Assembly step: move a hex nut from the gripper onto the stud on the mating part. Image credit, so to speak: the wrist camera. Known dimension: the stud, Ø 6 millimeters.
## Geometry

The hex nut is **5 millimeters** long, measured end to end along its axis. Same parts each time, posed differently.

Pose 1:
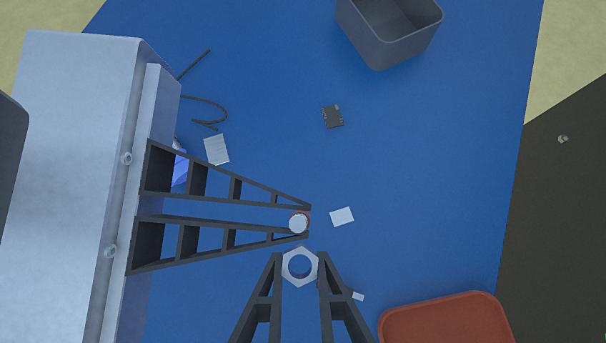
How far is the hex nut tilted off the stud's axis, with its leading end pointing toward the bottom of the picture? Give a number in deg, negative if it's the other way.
-2
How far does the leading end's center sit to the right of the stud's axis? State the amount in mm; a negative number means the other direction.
0.9
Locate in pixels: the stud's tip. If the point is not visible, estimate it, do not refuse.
(297, 224)
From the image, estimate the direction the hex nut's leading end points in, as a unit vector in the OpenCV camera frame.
[-0.02, 0.09, 1.00]

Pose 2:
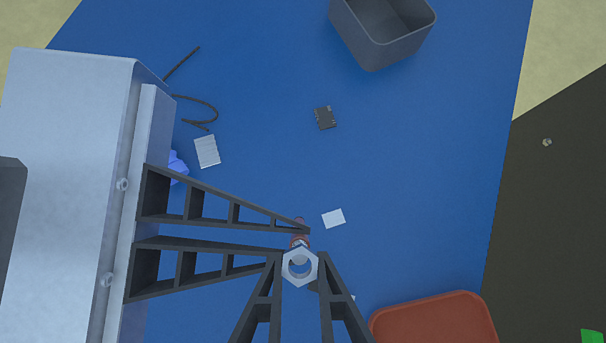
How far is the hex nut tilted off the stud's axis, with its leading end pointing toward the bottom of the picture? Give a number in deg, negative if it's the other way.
0
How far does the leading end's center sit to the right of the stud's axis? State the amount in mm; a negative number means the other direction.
0.0
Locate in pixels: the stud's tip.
(299, 256)
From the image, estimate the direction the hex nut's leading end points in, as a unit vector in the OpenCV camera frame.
[-0.02, 0.09, 1.00]

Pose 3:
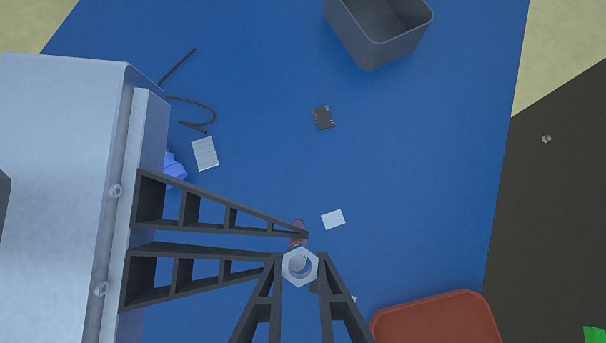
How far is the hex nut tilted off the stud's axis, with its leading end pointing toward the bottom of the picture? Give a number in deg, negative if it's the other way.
0
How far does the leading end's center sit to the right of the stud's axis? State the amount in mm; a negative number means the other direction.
0.8
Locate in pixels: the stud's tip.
(297, 262)
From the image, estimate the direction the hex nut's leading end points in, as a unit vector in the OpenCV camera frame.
[-0.02, 0.09, 1.00]
